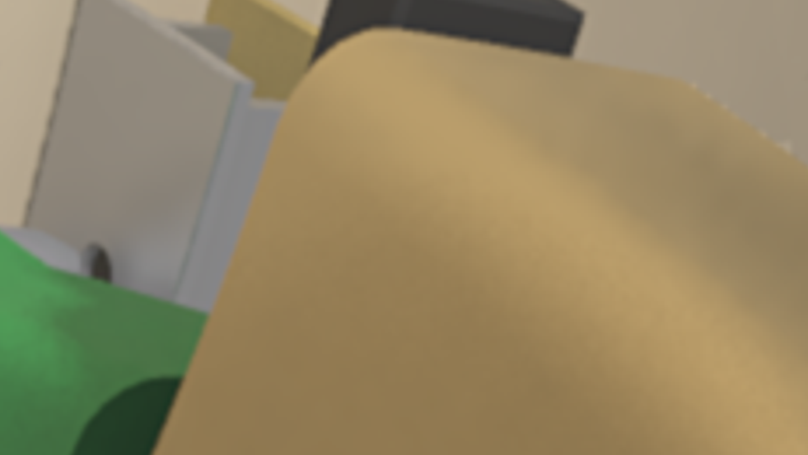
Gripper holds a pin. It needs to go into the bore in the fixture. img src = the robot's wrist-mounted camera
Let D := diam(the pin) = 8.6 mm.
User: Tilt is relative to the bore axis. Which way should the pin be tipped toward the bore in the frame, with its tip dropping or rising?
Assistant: rising

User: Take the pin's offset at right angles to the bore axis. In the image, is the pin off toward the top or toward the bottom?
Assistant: Top

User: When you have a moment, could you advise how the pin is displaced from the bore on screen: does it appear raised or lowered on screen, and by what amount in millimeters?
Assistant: Raised, 1 mm
